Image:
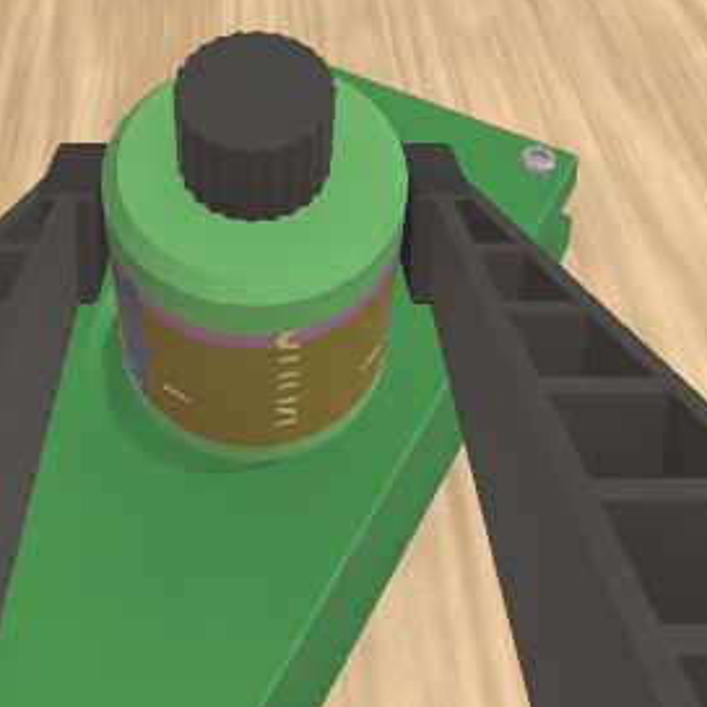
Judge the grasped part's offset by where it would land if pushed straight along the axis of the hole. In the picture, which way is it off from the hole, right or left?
right

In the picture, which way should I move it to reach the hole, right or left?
left

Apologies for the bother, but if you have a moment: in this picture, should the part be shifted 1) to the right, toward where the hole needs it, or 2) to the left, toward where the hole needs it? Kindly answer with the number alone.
2

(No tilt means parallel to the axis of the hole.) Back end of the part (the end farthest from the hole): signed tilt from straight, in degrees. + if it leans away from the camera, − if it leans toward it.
-7°

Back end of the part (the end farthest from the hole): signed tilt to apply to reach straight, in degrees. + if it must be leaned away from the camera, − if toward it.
7°

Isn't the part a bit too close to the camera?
Yes

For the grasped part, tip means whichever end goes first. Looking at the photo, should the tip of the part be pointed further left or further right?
It should be pointed further right.

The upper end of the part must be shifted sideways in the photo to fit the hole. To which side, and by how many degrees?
Left, 4°

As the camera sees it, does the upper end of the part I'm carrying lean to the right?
Yes
